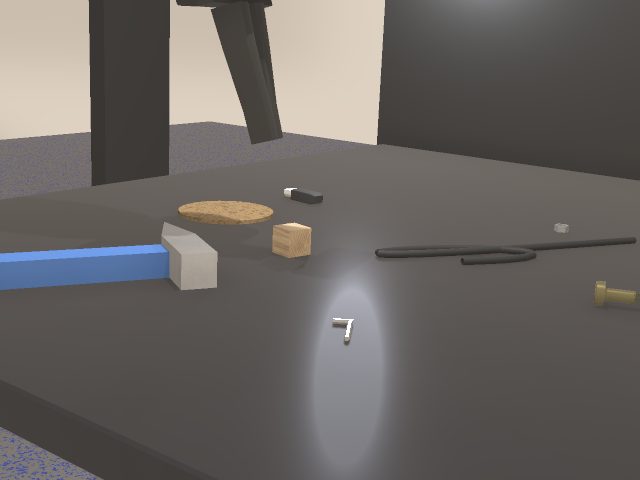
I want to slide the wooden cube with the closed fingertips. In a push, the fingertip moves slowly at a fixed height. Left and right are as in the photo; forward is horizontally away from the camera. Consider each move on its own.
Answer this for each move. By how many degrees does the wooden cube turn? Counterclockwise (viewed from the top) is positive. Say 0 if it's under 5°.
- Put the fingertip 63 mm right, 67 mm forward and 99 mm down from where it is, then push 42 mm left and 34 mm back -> 35
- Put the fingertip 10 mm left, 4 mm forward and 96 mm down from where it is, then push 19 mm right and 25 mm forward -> -31
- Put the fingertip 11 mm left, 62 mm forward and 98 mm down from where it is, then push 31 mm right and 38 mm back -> 30
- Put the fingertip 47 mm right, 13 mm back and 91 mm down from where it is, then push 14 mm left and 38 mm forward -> 30
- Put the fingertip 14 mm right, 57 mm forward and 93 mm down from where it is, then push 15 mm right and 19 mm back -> -53
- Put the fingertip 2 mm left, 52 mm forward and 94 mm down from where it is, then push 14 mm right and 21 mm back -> 30
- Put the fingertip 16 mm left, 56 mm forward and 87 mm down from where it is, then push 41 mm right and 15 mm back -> -34
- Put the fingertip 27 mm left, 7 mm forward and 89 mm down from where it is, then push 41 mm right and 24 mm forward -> -37
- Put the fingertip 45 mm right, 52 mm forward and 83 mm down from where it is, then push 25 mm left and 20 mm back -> 32
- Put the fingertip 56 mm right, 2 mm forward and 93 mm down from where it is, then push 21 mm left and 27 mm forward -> 30
